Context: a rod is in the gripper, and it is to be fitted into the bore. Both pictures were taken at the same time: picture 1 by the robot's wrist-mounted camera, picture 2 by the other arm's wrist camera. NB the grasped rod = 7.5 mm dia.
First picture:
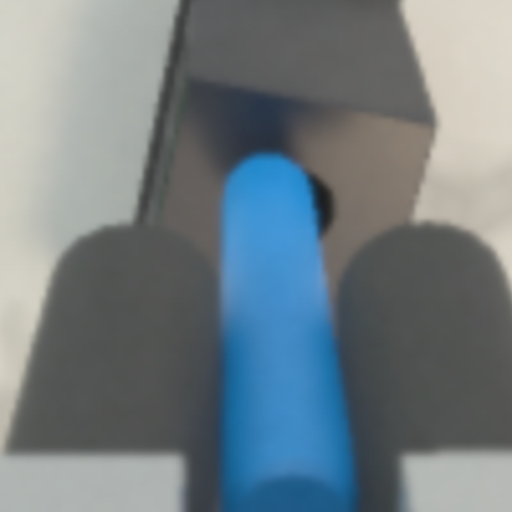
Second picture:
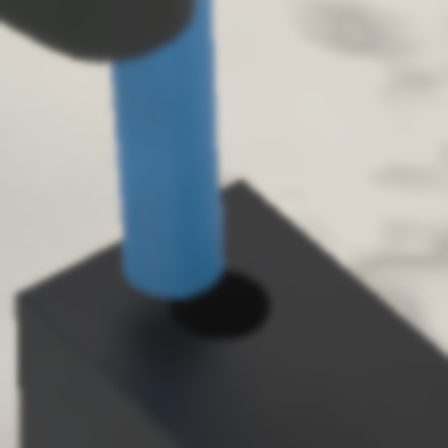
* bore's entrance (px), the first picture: (291, 208)
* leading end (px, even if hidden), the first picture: (267, 194)
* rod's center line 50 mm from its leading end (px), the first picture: (287, 469)
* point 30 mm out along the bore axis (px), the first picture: (301, 380)
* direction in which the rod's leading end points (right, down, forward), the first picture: [-0.02, -0.31, 0.95]
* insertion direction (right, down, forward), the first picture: [-0.01, -0.41, 0.91]
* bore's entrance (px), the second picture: (220, 304)
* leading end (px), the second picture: (173, 271)
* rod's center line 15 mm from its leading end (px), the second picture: (165, 110)
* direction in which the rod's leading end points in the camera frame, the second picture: [0.02, 0.72, 0.69]
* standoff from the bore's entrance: 3.3 mm
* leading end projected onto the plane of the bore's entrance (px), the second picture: (172, 302)
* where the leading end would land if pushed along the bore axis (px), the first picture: (266, 179)
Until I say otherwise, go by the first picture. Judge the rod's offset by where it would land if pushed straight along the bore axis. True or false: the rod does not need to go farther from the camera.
False
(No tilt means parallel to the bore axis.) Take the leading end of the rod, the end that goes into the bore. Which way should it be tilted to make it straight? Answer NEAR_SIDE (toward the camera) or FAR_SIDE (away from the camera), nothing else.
NEAR_SIDE
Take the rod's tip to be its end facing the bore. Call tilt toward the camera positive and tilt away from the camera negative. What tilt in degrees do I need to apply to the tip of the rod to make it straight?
+6°
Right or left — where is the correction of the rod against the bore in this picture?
Right
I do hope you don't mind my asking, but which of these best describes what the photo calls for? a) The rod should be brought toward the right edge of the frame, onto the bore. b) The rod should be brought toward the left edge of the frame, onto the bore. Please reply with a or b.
a
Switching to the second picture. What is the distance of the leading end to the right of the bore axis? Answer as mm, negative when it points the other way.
-3.6
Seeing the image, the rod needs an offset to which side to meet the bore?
The right
